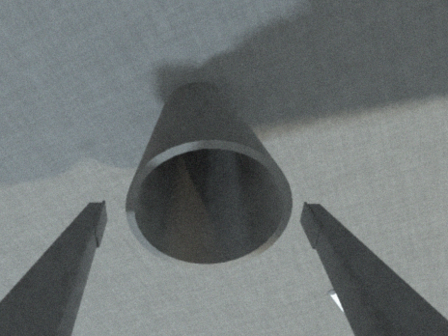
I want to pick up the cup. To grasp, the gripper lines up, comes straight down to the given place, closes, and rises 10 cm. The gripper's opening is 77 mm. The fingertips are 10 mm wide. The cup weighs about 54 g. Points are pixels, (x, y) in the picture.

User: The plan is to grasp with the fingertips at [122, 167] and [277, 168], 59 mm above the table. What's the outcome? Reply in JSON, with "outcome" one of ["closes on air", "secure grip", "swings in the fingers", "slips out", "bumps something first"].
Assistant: {"outcome": "secure grip"}
